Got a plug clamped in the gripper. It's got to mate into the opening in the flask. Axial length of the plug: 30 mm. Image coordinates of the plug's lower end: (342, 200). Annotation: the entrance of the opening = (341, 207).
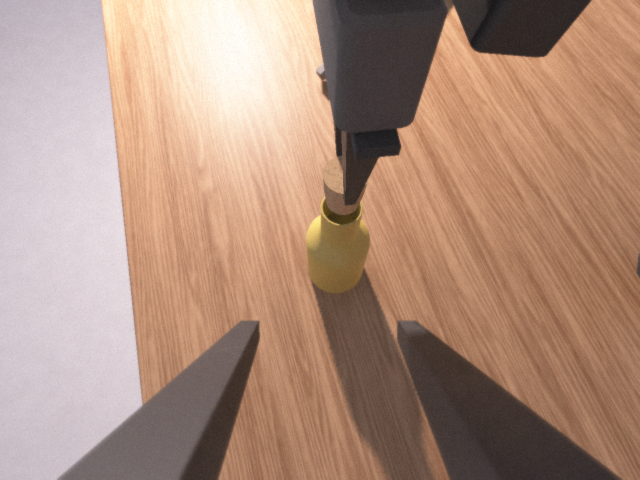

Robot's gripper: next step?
It's lined up and straight, so push it straight in.

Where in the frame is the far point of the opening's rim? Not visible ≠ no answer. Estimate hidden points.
(343, 191)

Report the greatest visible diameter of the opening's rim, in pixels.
38 px

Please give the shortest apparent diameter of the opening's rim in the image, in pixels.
33 px

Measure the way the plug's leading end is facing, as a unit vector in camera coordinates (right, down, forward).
[-0.01, 0.42, 0.91]

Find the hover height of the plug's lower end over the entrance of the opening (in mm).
9.2 mm

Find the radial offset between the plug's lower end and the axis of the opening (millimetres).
0.1 mm
